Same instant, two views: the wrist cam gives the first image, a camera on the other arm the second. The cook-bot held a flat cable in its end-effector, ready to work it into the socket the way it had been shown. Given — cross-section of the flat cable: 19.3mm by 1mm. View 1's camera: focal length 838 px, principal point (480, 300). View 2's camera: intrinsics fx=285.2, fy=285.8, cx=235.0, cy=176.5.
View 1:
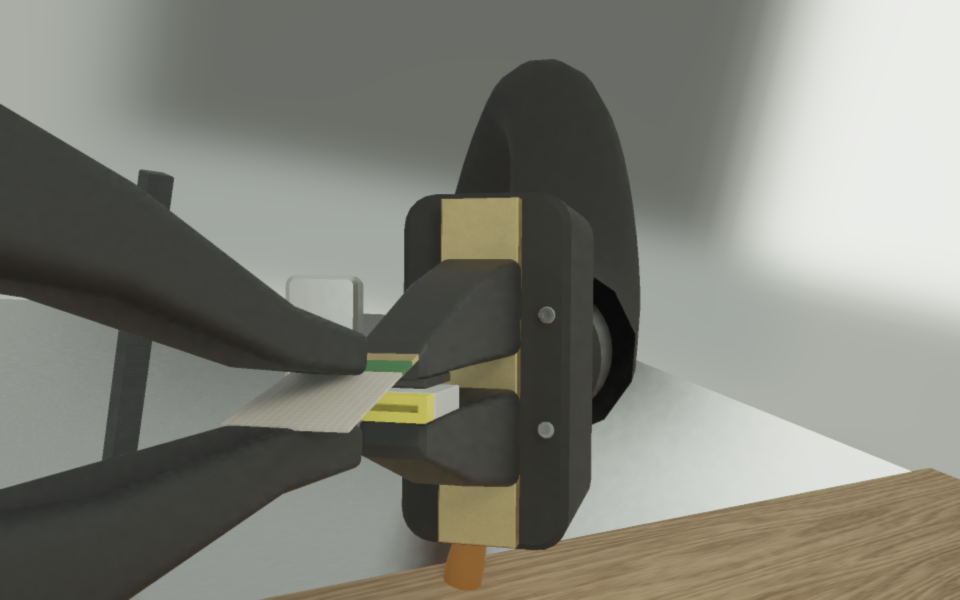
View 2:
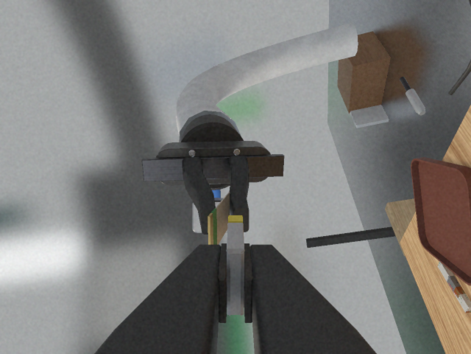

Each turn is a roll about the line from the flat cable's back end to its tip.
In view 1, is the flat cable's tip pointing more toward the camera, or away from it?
Away
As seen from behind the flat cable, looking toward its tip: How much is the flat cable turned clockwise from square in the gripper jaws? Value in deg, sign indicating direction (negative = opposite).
-1
